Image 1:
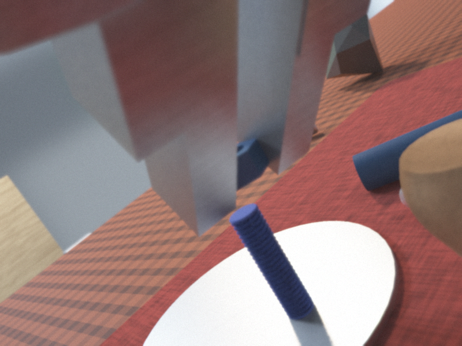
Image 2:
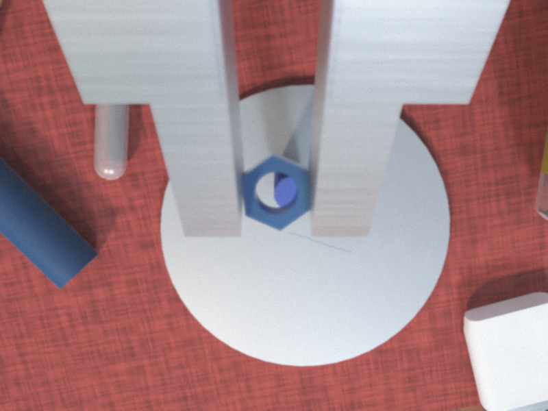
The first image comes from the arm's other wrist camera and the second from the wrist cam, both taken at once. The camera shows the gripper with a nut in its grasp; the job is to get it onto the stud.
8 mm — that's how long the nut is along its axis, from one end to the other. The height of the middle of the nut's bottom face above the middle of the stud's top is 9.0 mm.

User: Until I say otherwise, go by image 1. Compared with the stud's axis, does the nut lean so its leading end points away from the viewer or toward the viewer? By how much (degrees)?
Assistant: 0°
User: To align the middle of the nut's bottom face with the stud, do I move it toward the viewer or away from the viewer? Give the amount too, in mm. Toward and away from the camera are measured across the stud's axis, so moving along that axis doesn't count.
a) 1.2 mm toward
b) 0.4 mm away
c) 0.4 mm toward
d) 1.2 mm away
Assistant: d
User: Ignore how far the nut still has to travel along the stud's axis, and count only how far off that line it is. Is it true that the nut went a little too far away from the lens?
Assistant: No
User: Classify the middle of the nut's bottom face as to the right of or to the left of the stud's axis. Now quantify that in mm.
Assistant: 5.1 mm right
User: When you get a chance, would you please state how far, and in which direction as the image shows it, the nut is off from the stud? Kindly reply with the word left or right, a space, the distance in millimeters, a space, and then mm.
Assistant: right 5.1 mm
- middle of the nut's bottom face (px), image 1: (243, 179)
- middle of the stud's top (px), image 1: (242, 212)
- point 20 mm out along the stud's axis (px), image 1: (208, 155)
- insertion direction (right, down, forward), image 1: [0.49, 0.84, 0.23]
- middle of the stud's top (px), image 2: (291, 193)
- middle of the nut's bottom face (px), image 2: (276, 187)
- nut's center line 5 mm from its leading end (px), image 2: (276, 191)
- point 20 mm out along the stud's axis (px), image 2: (294, 208)
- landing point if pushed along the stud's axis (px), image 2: (276, 182)
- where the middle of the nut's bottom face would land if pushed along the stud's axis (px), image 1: (258, 204)
